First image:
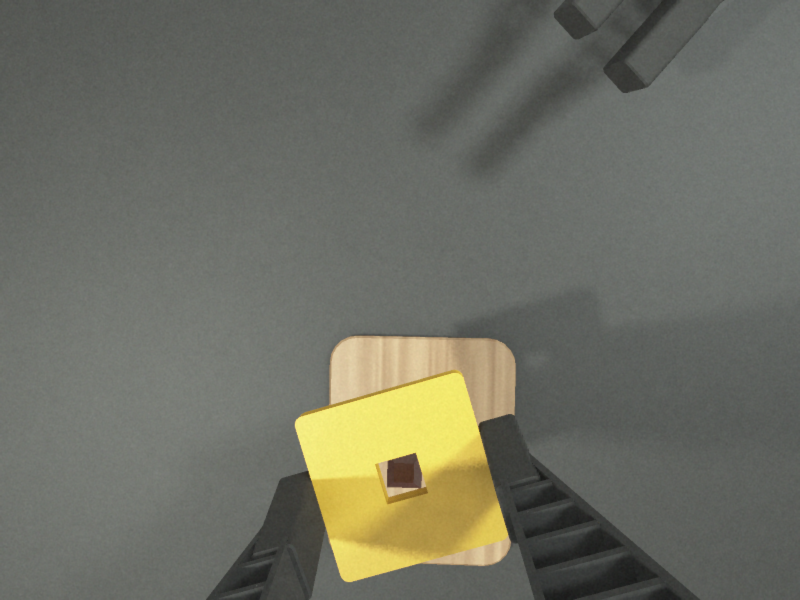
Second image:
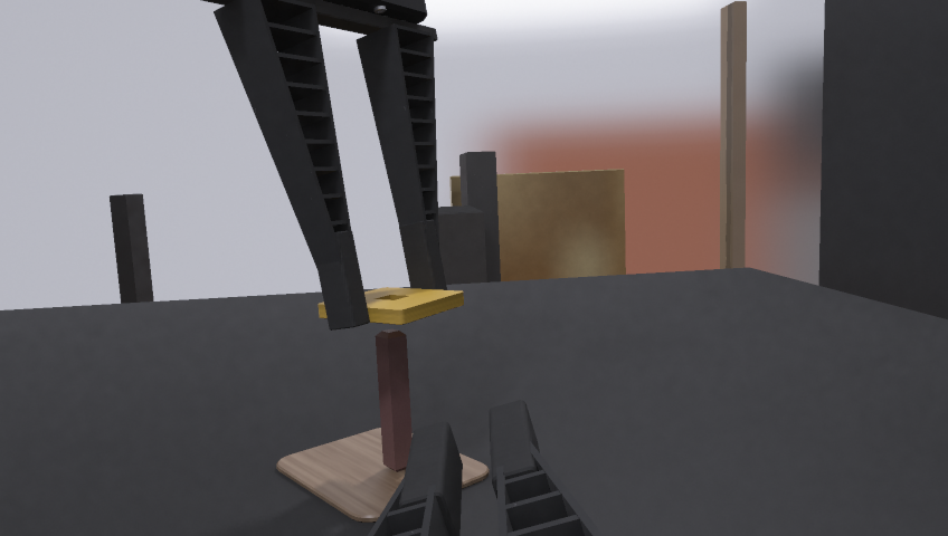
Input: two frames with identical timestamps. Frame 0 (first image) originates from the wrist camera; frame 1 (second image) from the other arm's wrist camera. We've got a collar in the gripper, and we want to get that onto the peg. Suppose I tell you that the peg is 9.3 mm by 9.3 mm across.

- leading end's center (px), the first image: (402, 471)
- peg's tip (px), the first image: (404, 472)
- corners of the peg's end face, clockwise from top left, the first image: (394, 462), (414, 463), (413, 483), (394, 482)
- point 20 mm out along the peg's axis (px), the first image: (400, 496)
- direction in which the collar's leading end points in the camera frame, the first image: [0.04, -0.05, 1.00]
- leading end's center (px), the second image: (393, 311)
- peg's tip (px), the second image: (390, 330)
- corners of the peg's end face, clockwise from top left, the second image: (381, 330), (392, 328), (399, 330), (388, 332)
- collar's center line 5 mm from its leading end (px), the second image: (392, 299)
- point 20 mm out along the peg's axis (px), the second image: (387, 282)
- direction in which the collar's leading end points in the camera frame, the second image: [0.05, 0.99, 0.13]
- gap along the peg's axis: 9 mm
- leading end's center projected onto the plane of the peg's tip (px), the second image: (394, 331)
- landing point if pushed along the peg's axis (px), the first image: (404, 462)
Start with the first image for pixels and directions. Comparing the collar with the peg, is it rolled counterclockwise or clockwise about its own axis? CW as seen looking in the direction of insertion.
counterclockwise
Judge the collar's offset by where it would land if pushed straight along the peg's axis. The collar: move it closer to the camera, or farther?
Farther
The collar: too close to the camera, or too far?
Too close
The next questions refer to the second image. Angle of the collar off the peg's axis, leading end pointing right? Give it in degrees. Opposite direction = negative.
0
